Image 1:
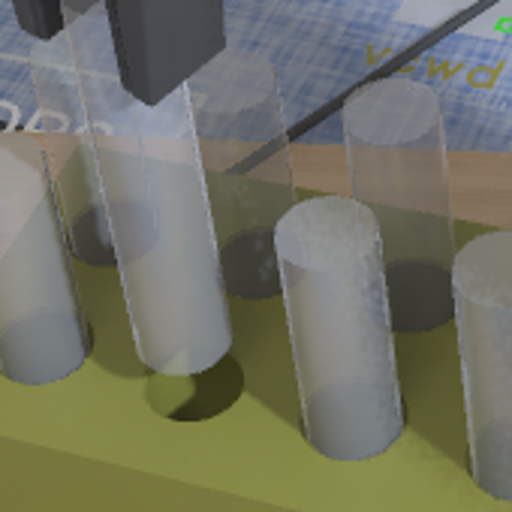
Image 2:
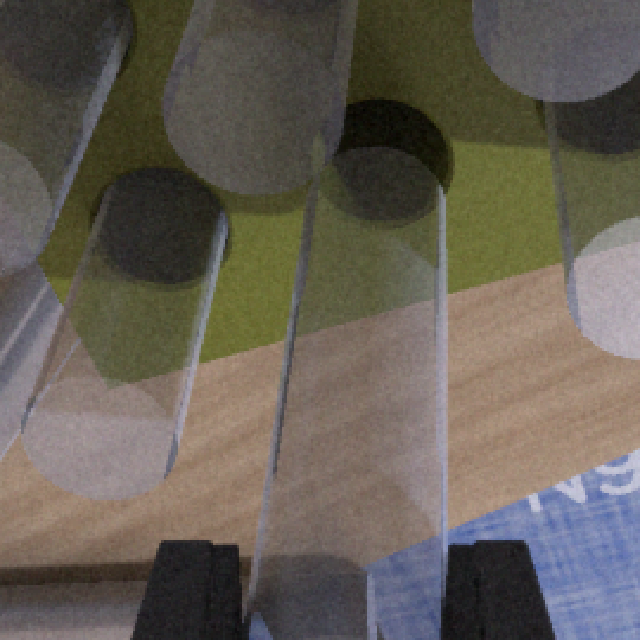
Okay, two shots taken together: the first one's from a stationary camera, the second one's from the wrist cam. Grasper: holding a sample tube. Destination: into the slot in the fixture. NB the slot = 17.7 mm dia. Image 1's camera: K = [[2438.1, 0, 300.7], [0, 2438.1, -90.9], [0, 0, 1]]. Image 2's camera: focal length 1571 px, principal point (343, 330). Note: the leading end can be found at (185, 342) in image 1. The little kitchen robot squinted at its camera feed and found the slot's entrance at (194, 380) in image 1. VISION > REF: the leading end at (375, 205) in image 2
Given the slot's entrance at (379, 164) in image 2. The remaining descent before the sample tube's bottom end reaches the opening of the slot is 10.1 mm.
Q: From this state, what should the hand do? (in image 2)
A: It's lined up and straight, so push it straight in.
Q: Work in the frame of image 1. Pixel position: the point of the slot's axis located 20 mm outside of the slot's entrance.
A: (178, 302)
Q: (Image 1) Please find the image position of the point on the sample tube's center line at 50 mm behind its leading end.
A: (142, 132)
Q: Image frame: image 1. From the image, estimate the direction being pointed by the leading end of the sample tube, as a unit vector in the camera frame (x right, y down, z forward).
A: [0.11, 0.79, 0.60]
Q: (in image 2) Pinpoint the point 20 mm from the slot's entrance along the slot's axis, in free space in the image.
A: (373, 244)
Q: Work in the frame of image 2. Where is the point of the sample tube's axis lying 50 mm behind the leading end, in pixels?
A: (357, 462)
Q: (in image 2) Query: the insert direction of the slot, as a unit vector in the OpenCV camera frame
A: [0.05, -0.56, 0.83]
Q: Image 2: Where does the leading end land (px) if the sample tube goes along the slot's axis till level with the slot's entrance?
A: (378, 166)
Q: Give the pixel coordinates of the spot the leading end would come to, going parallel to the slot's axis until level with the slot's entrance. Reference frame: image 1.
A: (193, 381)
